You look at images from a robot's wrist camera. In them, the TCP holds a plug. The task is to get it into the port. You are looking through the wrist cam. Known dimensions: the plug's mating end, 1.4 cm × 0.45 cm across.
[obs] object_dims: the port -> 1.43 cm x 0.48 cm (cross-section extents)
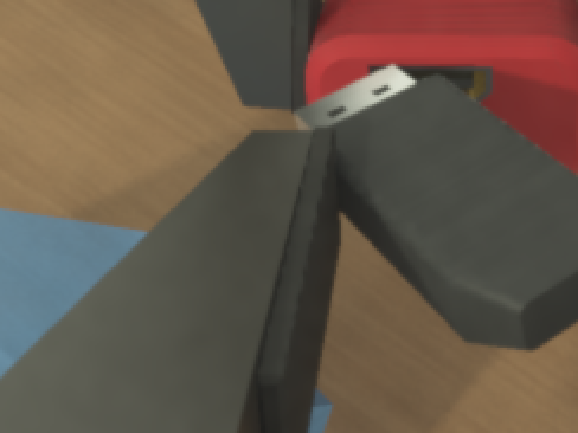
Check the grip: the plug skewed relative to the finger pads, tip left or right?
Left
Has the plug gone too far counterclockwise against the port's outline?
Yes
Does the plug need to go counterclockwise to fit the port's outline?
No
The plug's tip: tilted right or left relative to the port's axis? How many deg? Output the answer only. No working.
33° left
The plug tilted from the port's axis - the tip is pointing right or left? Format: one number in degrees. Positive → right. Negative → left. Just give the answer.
-33
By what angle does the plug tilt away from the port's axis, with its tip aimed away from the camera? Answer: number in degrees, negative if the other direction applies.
+9
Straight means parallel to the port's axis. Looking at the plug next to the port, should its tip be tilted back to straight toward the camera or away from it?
Its tip should be tilted back toward the camera.
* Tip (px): (346, 101)
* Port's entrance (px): (430, 87)
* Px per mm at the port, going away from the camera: 6.6
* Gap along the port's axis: 4.8 mm
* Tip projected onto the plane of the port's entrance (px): (350, 81)
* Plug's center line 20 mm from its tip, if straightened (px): (327, 201)
